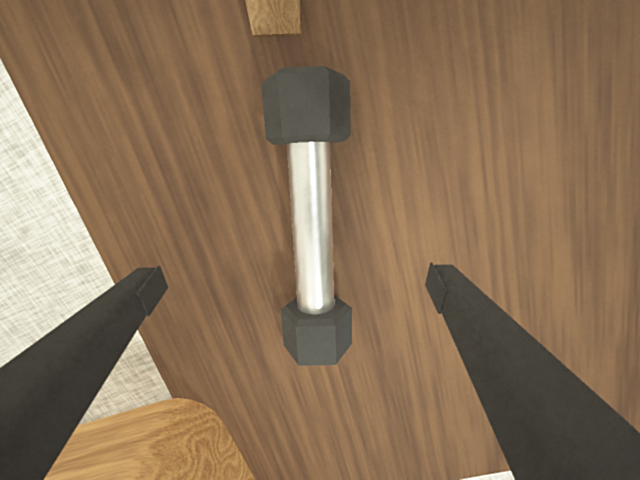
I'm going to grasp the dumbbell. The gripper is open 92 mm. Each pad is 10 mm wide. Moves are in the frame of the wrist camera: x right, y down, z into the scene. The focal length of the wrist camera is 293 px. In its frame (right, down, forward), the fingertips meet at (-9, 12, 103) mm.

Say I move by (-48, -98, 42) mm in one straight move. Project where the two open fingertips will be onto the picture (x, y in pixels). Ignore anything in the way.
(112, 67) and (298, 64)

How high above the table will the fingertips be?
29 mm

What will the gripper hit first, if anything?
The dumbbell
